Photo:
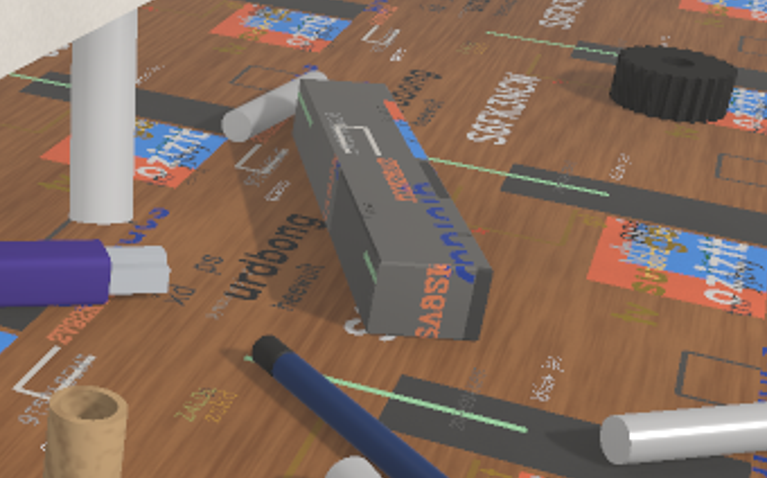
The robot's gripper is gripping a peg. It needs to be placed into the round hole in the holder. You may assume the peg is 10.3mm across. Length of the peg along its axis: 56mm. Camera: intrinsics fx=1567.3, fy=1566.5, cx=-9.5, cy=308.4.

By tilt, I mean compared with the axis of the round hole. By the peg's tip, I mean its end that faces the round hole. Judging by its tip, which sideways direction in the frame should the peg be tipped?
Left

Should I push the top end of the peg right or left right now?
Right

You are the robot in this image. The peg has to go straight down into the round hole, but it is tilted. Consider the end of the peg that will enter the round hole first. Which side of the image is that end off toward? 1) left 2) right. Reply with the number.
2

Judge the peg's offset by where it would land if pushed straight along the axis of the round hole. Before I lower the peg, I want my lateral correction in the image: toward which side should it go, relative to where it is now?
The right.

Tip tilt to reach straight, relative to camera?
13.2° away from the camera.

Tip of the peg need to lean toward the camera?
No

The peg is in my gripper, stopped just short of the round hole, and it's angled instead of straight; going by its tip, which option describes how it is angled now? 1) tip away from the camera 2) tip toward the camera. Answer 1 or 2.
2

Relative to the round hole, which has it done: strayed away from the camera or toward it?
toward
